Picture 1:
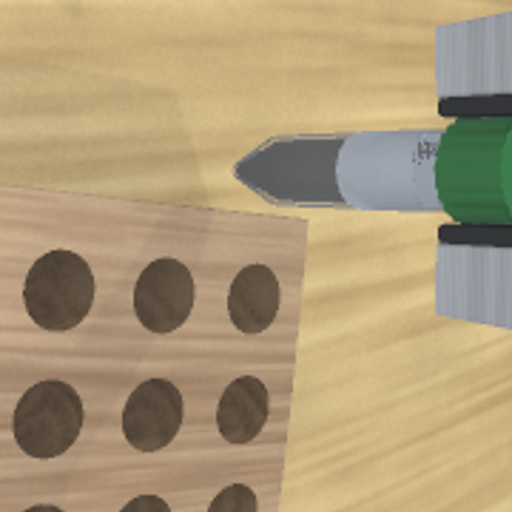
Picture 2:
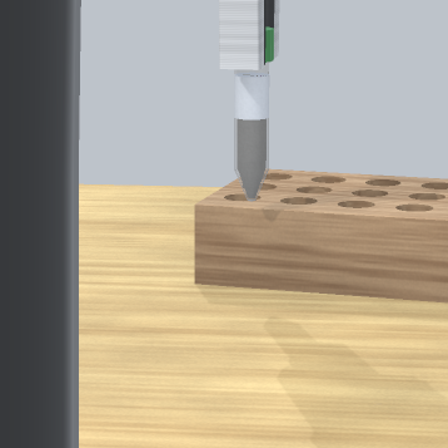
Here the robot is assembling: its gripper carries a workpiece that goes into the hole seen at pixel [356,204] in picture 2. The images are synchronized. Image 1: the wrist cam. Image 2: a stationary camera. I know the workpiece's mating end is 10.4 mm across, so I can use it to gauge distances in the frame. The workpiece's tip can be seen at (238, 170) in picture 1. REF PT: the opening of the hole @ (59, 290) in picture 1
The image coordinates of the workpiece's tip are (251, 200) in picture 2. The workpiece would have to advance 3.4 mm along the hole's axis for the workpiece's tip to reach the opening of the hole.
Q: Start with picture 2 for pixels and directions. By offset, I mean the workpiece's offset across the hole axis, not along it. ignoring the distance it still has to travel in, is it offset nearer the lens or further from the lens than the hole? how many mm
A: nearer the lens, 12.0 mm
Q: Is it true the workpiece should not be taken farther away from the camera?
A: No
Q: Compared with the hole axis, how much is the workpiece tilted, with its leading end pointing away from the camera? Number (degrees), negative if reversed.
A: 0
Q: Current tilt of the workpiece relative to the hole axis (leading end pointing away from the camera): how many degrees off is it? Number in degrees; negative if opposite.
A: 0
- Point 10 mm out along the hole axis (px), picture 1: (99, 298)
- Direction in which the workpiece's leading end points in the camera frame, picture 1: [-0.58, 0.00, 0.81]
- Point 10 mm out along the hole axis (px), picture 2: (356, 172)
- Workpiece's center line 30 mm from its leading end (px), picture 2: (251, 101)
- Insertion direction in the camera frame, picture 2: [0.00, 0.96, 0.27]
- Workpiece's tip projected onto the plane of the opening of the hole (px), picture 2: (251, 211)
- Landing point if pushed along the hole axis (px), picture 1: (223, 170)
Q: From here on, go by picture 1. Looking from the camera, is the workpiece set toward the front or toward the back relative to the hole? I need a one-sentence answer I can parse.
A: It is set toward the back.
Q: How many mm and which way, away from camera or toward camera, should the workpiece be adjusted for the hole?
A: 28.0 mm toward the camera.
